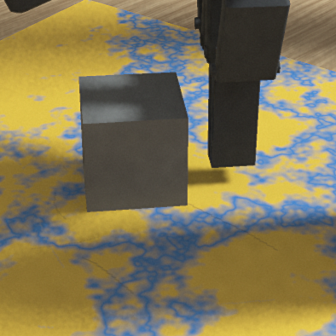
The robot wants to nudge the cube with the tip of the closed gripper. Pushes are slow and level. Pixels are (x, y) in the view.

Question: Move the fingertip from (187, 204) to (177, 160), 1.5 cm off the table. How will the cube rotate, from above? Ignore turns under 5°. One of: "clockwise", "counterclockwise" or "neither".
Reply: counterclockwise
